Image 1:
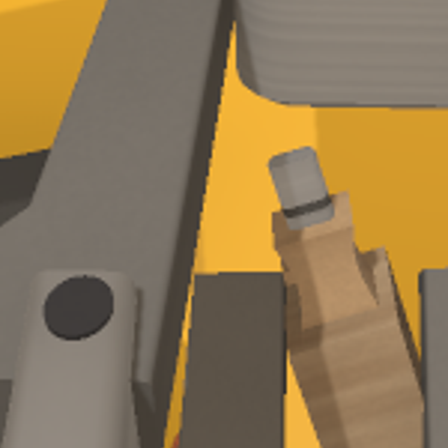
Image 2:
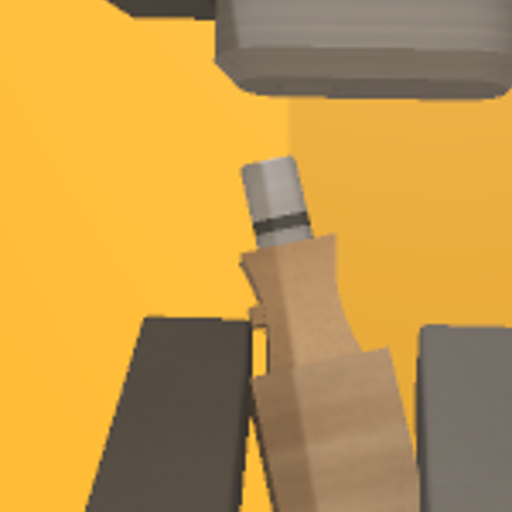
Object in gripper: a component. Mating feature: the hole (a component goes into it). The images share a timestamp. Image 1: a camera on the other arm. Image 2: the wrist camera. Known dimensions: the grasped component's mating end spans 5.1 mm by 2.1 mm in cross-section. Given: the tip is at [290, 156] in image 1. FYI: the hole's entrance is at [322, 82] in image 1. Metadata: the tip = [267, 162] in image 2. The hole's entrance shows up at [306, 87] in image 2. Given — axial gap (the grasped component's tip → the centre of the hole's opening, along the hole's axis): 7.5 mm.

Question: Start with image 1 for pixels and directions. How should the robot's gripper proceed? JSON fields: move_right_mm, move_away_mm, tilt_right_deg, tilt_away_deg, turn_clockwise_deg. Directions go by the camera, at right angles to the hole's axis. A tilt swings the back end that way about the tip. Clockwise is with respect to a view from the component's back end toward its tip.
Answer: {"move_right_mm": 3.3, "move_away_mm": 2.1, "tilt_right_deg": -15, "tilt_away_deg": 3, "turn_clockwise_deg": -8}
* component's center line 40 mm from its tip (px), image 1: [385, 440]
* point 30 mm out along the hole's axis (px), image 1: [323, 305]
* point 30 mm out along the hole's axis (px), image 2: [295, 417]
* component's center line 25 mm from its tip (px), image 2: [330, 437]
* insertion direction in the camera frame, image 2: [0.03, -0.99, 0.16]
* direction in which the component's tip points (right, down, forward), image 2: [-0.23, -0.95, 0.20]
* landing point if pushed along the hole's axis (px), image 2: [270, 80]
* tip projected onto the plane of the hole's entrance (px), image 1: [289, 96]
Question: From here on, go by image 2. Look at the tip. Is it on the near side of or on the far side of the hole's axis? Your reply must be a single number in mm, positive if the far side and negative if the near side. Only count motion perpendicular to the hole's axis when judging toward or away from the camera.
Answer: -2.1
